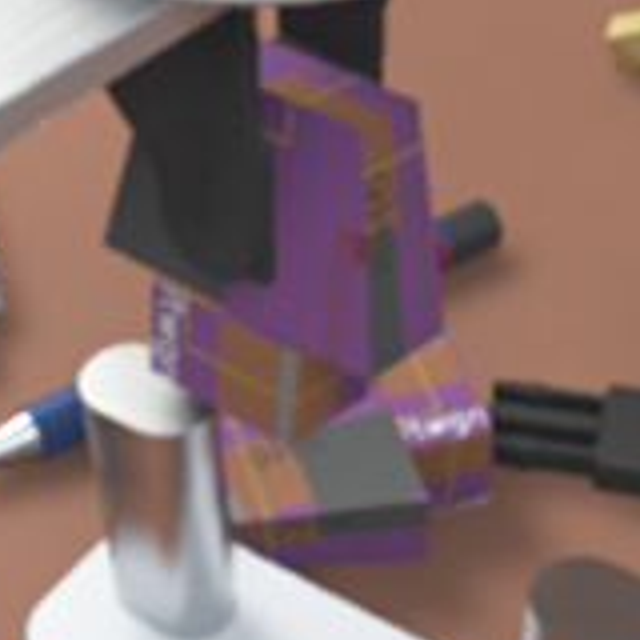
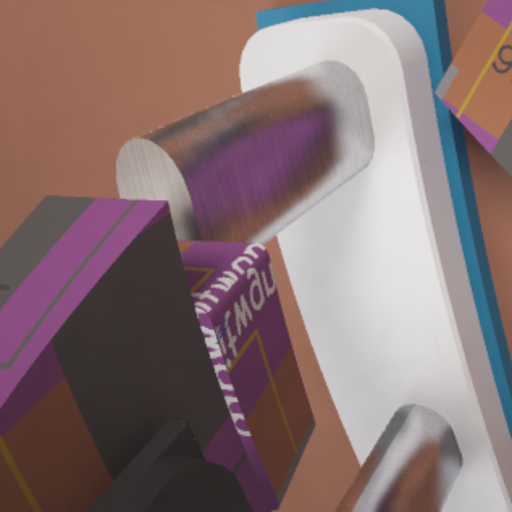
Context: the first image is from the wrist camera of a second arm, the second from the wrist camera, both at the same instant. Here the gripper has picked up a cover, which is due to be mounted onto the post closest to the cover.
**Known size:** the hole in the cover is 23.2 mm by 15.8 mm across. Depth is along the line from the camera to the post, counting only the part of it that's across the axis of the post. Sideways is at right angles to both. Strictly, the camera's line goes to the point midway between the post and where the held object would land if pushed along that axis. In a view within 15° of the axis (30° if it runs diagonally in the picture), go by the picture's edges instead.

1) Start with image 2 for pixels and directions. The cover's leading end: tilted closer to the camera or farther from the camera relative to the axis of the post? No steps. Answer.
farther
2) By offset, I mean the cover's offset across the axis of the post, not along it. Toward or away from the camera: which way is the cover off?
Toward the camera
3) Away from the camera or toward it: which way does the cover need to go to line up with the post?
away
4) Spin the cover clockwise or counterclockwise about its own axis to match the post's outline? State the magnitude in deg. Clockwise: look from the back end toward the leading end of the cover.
5 degrees counterclockwise
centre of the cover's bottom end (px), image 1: (261, 381)
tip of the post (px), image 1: (149, 388)
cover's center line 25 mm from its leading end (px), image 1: (272, 237)
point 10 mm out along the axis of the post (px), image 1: (143, 340)
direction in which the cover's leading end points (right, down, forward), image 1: [-0.05, 0.87, 0.50]
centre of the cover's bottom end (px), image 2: (224, 338)
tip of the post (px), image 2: (160, 221)
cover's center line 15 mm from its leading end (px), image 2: (175, 403)
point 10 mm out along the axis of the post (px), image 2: (111, 251)
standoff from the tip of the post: 2.8 mm
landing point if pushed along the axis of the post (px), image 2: (236, 327)
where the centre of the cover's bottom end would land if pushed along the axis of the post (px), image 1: (262, 394)
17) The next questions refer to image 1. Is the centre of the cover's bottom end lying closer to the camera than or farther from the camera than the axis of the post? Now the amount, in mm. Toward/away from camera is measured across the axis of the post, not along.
3.7 mm closer
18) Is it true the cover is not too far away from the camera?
Yes
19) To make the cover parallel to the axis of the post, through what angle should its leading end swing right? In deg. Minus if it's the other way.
7
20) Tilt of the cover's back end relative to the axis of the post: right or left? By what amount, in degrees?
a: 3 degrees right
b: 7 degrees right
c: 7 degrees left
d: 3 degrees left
b
